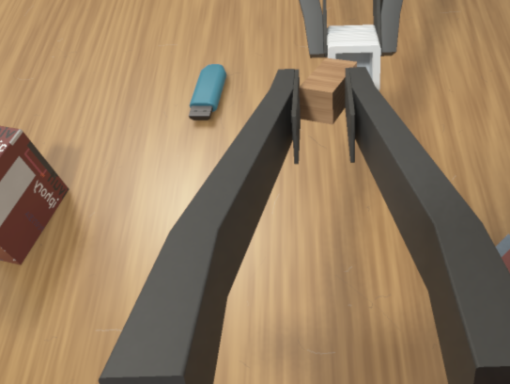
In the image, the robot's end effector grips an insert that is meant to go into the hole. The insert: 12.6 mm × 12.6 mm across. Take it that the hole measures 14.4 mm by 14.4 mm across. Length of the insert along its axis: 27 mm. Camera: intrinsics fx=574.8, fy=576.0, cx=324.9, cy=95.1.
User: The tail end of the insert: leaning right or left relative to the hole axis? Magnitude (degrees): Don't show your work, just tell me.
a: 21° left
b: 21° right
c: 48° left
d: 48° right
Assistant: a
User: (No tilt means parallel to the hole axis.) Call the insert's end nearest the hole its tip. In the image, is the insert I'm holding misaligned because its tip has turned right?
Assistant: Yes
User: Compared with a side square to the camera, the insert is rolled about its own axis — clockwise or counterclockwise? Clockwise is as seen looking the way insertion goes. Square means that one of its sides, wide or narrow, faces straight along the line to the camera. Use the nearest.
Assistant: counterclockwise
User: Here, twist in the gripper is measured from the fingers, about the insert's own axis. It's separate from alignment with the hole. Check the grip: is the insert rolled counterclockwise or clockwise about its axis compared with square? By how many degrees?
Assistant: 0°
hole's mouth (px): (354, 69)
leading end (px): (341, 74)
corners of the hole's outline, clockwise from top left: (335, 53), (372, 52), (372, 85), (336, 86)
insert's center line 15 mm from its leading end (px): (328, 91)
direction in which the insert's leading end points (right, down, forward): [0.35, -0.43, 0.83]
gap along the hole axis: 4 mm
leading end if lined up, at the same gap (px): (354, 74)
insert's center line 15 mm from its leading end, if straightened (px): (343, 92)
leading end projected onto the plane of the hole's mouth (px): (341, 70)
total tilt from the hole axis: 22°
